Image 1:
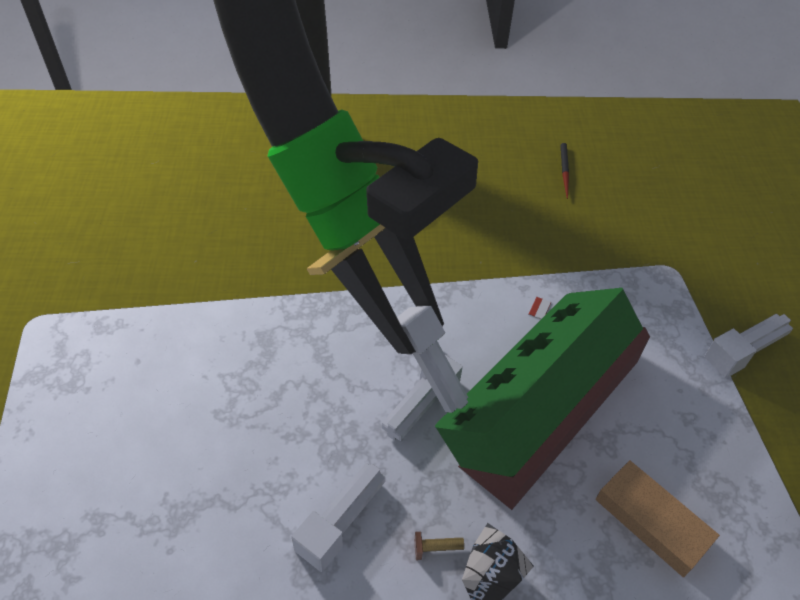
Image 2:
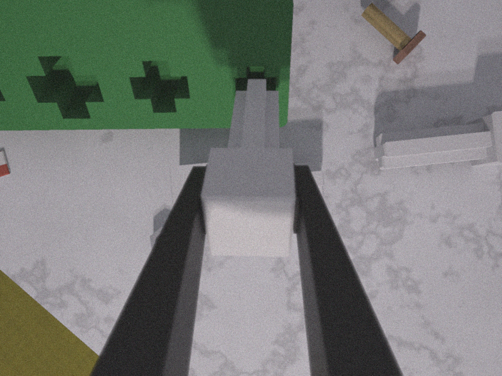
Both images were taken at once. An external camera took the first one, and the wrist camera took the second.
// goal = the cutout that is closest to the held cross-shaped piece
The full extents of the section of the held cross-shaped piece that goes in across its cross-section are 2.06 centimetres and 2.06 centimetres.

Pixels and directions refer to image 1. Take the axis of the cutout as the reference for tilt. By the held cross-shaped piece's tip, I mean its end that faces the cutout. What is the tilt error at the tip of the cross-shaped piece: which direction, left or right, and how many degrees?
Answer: Left, 2.2°

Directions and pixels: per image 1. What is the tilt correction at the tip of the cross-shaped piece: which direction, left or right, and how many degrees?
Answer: Right, 2.2°

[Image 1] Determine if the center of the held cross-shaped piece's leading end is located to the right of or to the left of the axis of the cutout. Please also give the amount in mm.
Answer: Left, 0.8 mm

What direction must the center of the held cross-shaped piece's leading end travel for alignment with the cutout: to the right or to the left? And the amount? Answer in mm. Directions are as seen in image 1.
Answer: Right, 0.8 mm

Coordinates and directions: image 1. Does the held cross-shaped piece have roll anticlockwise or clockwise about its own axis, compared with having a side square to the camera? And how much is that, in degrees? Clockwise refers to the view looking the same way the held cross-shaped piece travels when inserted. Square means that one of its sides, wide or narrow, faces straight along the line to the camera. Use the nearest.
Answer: Anticlockwise, 30.6 degrees

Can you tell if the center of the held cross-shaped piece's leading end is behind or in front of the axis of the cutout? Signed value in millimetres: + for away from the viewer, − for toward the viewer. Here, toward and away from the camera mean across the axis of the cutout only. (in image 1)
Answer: -0.5
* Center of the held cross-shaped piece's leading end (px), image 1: x=457, y=405
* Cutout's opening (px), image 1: x=464, y=415
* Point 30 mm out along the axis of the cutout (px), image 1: x=446, y=386
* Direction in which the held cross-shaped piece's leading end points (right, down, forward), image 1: [0.47, 0.84, 0.26]
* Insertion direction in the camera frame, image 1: [0.50, 0.82, 0.26]
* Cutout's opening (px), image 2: x=255, y=86
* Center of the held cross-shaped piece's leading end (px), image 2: x=257, y=97
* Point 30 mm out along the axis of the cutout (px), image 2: x=255, y=118
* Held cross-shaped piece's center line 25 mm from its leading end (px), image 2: x=255, y=125
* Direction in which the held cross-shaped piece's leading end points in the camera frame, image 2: [0.04, -0.67, 0.74]
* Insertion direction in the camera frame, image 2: [0.01, -0.68, 0.73]
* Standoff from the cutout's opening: 11.1 mm
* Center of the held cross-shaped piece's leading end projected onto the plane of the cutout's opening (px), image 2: x=257, y=86
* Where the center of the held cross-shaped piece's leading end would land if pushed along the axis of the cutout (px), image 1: x=464, y=416
